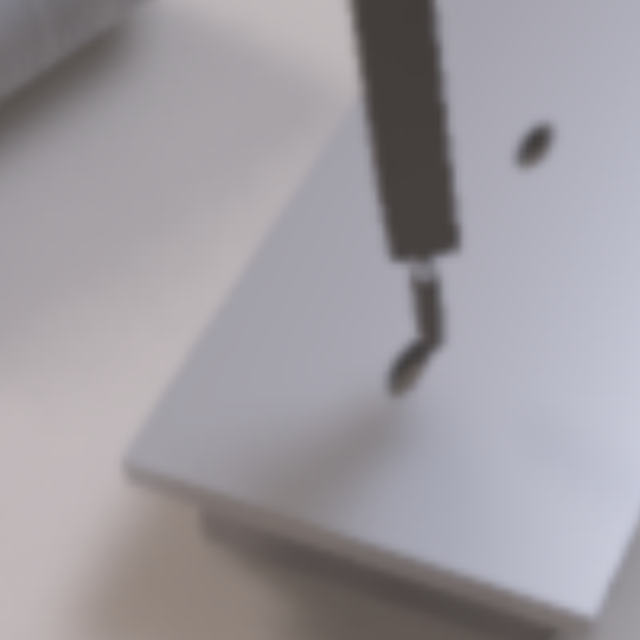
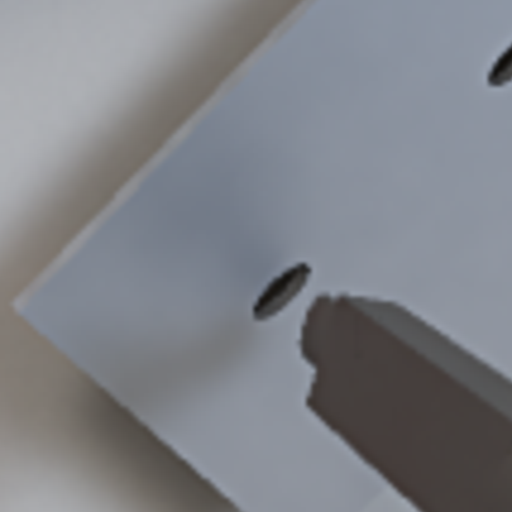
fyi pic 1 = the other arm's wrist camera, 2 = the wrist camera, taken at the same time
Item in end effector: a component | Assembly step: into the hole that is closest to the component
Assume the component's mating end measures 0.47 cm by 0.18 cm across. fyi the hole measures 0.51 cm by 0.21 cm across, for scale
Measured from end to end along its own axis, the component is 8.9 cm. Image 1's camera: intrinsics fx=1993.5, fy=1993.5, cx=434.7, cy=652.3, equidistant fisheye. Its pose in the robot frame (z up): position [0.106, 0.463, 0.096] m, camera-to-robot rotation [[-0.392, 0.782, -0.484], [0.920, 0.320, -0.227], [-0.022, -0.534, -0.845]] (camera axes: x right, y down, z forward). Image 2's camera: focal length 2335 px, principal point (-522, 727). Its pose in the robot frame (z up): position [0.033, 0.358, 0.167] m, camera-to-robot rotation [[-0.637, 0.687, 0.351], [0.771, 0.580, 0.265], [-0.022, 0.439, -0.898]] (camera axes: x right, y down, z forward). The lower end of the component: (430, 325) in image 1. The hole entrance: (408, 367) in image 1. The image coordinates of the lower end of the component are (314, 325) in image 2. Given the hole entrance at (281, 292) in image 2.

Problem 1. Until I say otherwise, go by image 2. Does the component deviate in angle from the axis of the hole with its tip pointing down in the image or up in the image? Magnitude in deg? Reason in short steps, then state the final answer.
Tip at (314, 325)
30 mm back along its center line: (452, 436)
If it were straight, that would be at (469, 472)
The difference has a component of 35.8 px up in the image
At about 16.63 px/mm, that's 35.8 / 16.63 = 2.2 mm
Its tail end leans asin(2.2 / 30) = 4° that way, so its tip points down in the image
=> Down, 4°

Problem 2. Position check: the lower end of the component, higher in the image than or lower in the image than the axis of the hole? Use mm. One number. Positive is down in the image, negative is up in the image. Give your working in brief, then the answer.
Tip at (314, 325), hole at (281, 292)
Gap along the axis ≈ 4.6 mm
Pushed straight in, it lands at (295, 307)
Its miss has a component of 15.0 px down in the image
Scale that way ≈ 13.84 px/mm
Offset = 15.0 / 13.84 = 1.1 mm
=> 1.1

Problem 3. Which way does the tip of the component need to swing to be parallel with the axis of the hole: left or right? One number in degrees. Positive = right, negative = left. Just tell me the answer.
-2

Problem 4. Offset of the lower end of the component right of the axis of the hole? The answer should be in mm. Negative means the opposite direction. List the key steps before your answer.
Tip at (314, 325), hole at (281, 292)
Gap along the axis ≈ 4.6 mm
Pushed straight in, it lands at (295, 307)
Its miss has a component of 16.7 px right
Scale that way ≈ 14.06 px/mm
Offset = 16.7 / 14.06 = 1.2 mm
=> 1.2

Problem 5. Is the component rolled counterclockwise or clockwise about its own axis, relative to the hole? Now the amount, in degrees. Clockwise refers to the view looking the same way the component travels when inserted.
Counterclockwise, 31°

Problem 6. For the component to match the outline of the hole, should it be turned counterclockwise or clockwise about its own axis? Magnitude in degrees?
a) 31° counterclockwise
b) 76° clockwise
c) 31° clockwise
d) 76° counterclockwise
c

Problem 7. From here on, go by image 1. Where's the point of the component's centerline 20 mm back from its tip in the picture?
(397, 59)

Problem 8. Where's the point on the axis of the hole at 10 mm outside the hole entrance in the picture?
(403, 255)

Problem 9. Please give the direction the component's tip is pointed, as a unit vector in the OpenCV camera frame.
[0.08, 0.58, 0.81]

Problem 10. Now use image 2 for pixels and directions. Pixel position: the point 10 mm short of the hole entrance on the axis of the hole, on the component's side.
(323, 332)

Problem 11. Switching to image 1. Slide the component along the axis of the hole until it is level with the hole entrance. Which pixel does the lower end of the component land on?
(432, 375)

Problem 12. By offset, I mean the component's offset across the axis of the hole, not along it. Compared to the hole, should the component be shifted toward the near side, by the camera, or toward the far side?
Toward the far side, 0.8 mm.
